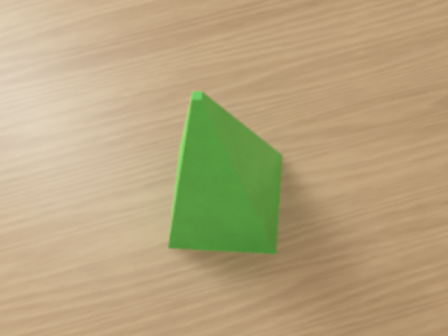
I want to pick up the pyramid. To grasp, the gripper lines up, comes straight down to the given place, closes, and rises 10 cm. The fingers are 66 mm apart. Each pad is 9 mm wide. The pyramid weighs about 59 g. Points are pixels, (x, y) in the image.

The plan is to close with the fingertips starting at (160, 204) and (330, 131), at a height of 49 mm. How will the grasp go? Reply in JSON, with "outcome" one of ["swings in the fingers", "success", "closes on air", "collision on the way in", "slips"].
{"outcome": "slips"}
